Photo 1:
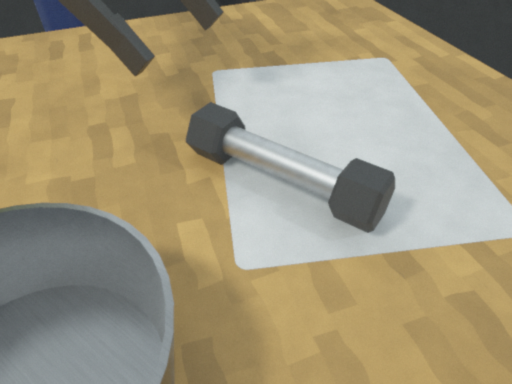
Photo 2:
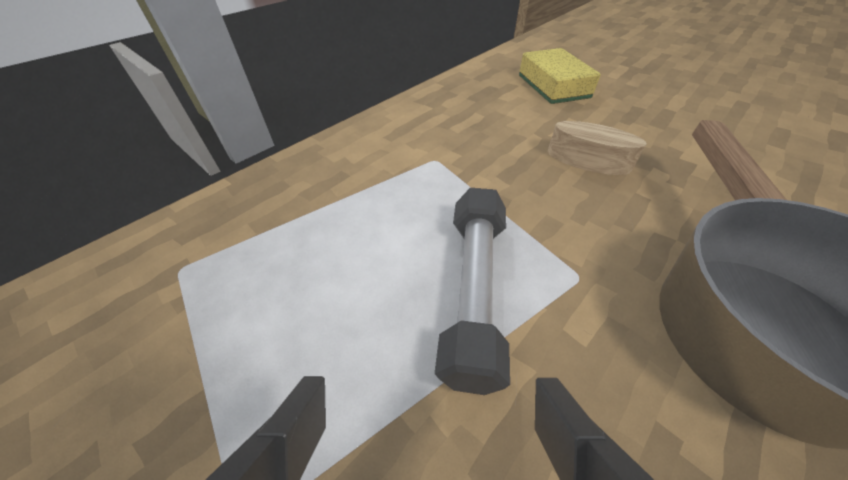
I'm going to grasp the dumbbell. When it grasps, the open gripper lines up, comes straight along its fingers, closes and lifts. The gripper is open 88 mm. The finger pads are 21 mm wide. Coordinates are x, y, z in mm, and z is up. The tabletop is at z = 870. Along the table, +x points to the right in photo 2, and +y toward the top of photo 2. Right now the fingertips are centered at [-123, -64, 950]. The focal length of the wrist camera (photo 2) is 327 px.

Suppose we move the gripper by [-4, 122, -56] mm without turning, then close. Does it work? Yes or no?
No

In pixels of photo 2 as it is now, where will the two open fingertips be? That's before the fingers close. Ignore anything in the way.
[367, 257] and [477, 257]

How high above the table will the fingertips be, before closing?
25 mm
